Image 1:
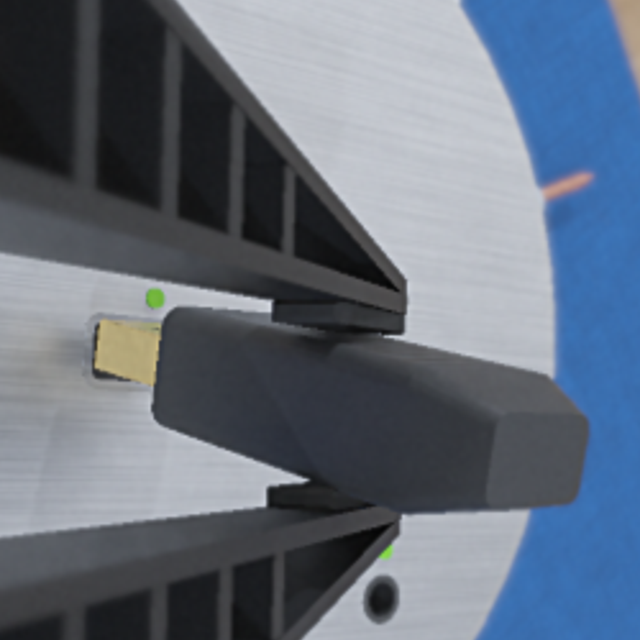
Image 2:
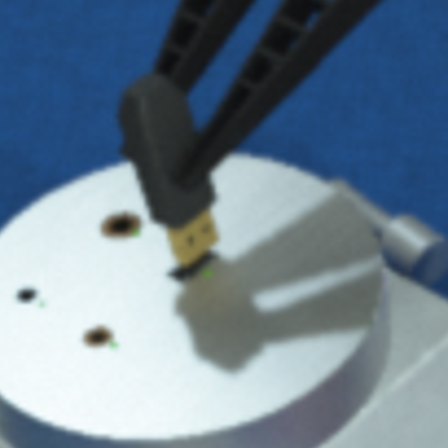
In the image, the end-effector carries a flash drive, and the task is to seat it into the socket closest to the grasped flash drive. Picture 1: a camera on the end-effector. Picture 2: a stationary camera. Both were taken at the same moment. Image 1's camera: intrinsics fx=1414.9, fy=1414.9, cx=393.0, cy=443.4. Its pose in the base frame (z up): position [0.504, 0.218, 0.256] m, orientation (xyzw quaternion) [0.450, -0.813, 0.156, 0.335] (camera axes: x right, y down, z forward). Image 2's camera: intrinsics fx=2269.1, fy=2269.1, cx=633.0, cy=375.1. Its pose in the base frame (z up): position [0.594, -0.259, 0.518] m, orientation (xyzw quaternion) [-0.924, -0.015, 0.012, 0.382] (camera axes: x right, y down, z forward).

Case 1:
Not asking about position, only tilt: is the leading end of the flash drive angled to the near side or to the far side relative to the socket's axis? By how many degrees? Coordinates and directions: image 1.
far side, 1°
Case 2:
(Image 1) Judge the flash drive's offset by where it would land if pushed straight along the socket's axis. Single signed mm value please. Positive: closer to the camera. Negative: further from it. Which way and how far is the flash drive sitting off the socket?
2
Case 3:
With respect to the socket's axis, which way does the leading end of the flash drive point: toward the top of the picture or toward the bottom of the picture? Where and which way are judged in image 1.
up
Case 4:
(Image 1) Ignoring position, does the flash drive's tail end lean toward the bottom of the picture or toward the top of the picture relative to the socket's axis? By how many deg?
down, 9°
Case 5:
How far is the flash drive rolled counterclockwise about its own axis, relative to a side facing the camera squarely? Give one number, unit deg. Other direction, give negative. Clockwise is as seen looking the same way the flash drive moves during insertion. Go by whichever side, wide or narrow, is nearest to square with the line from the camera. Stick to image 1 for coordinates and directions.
11
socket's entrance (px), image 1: [151, 355]
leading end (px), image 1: [152, 346]
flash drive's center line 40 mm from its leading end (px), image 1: [452, 434]
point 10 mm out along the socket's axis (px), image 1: [213, 355]
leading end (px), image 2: [197, 251]
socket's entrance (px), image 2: [191, 265]
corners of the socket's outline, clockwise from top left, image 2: [165, 274], [202, 246], [217, 255], [181, 283]
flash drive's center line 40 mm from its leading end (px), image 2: [154, 115]
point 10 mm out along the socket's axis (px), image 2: [185, 234]
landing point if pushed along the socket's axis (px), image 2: [199, 261]
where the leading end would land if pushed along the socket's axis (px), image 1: [132, 346]
